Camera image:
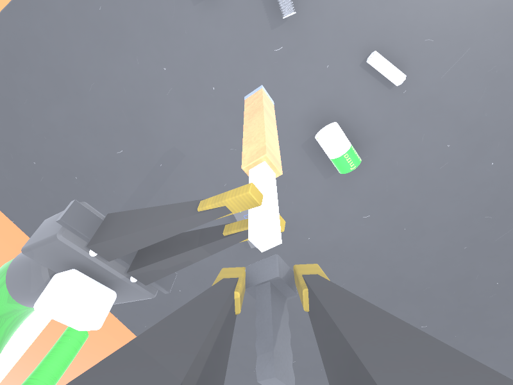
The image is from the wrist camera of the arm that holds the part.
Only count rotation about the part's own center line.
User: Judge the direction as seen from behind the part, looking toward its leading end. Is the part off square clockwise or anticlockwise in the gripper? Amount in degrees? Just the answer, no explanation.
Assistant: anticlockwise, 28.6 deg

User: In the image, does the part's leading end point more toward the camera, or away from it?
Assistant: away

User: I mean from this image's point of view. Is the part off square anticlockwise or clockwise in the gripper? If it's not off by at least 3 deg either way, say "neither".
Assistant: anticlockwise
